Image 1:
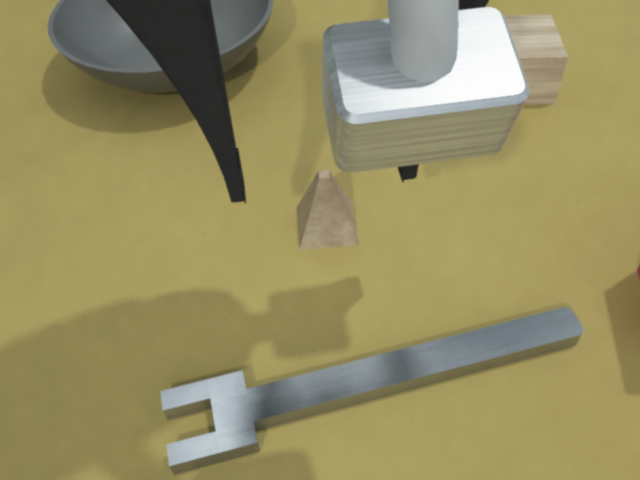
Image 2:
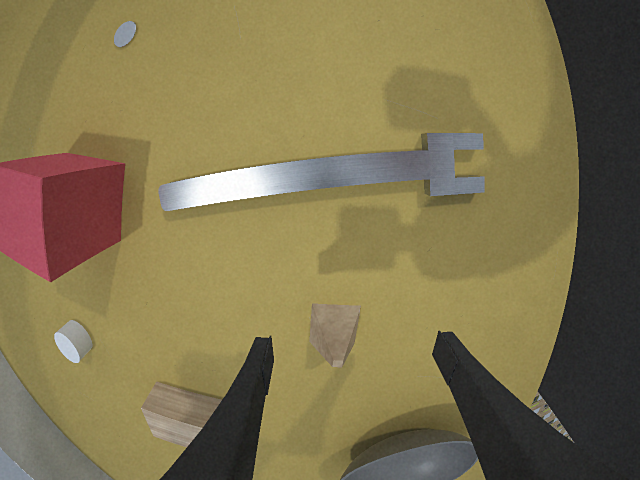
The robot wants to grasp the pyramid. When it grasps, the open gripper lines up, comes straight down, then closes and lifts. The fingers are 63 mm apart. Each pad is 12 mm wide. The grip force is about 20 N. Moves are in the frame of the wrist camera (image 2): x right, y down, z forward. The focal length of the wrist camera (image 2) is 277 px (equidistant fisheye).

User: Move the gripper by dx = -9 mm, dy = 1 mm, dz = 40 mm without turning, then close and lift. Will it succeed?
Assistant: No

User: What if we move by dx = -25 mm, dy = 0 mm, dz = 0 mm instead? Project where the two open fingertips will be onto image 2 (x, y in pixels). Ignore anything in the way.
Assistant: (211, 343) and (374, 347)

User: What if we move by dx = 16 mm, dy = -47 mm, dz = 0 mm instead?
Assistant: (315, 221) and (475, 223)

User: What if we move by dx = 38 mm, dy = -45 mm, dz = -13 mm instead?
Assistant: (384, 225) and (534, 228)

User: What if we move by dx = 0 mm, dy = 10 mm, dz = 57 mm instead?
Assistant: (289, 326) and (396, 324)

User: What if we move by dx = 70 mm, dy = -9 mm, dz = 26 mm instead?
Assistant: (428, 306) and (525, 297)
